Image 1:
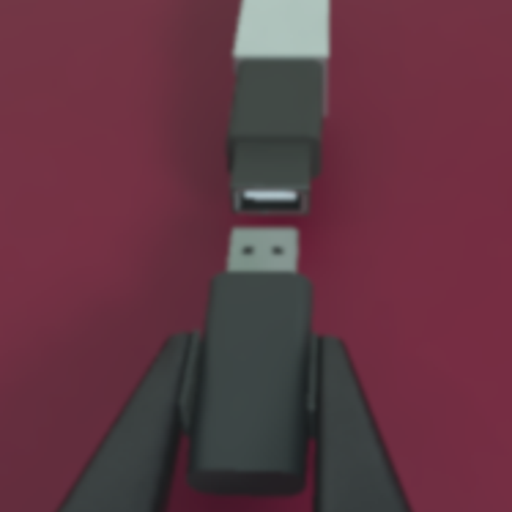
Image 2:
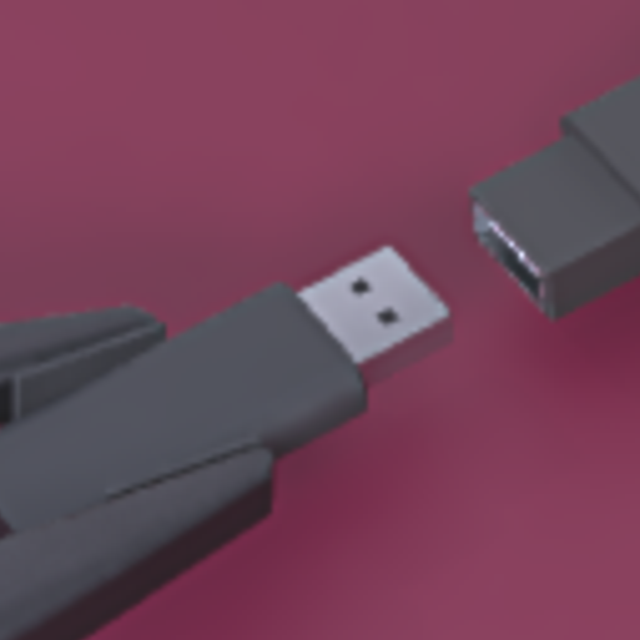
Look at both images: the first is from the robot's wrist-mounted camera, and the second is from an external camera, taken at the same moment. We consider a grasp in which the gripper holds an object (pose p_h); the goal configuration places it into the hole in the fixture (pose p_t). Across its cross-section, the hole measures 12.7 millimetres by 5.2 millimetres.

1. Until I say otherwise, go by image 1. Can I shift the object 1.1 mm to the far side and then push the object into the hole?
Yes. It's already straight, so go ahead.
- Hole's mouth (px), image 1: [269, 201]
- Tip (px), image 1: [265, 236]
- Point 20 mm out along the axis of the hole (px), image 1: [263, 278]
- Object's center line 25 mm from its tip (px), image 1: [256, 343]
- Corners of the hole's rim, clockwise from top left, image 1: [236, 191], [302, 192], [303, 212], [237, 210]
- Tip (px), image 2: [422, 292]
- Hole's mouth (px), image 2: [509, 255]
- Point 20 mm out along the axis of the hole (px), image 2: [348, 341]
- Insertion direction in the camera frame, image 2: [0.82, -0.51, 0.25]
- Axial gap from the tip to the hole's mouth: 10.6 mm
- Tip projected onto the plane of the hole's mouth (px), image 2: [508, 247]
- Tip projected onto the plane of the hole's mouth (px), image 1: [269, 197]
